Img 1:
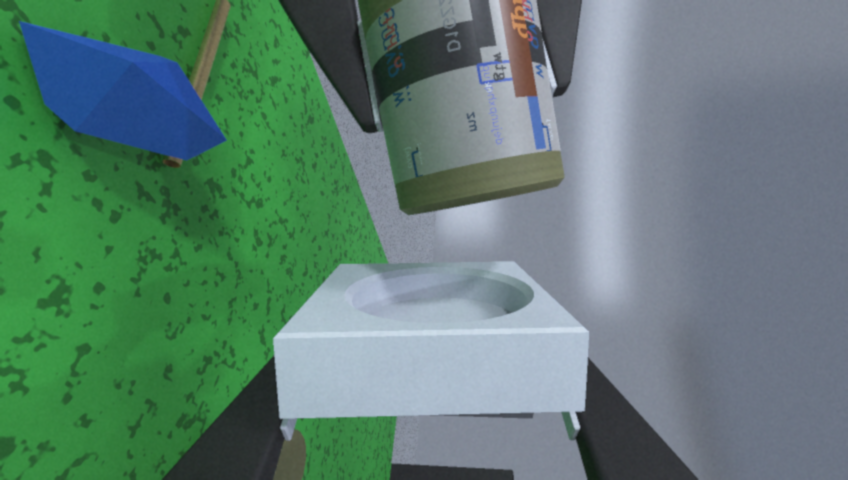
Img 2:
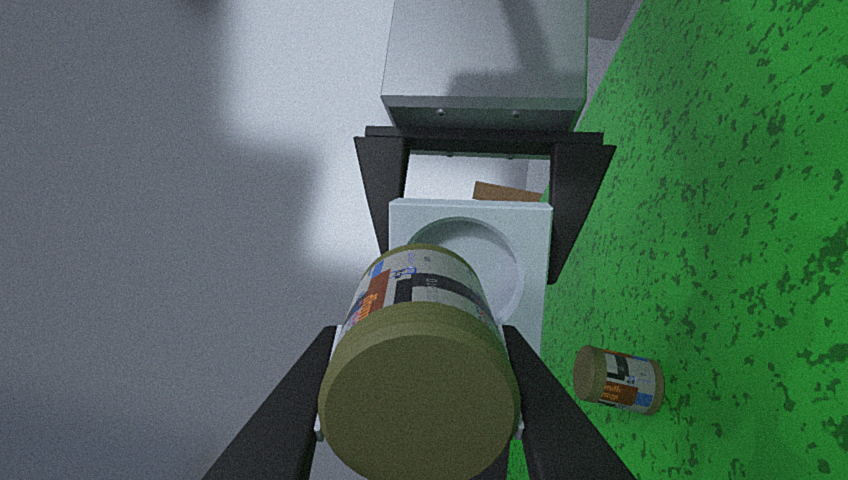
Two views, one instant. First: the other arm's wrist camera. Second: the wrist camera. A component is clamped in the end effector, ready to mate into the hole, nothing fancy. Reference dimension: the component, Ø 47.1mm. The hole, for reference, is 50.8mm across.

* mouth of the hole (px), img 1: (438, 288)
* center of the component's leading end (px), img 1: (480, 200)
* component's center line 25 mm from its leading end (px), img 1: (464, 114)
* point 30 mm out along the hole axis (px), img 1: (438, 186)
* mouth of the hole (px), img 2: (459, 279)
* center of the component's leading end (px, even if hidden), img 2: (420, 301)
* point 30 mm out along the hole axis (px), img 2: (452, 304)
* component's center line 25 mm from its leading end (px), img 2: (420, 336)
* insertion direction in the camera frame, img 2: [0.16, -0.21, 0.96]
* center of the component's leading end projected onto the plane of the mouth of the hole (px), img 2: (430, 280)
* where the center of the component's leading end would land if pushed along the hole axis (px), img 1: (479, 286)

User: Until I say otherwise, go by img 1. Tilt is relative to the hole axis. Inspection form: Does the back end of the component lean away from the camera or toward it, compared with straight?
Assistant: The back end leans 3° away from the camera.

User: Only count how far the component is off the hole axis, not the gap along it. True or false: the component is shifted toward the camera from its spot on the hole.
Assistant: False

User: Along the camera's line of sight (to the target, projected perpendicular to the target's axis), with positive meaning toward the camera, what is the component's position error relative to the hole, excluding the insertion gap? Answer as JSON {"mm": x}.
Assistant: {"mm": -3}

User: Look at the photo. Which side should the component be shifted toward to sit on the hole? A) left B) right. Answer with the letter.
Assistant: A

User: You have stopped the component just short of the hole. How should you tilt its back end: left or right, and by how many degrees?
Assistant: Right, 11°

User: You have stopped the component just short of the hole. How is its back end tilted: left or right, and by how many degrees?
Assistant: Left, 11°
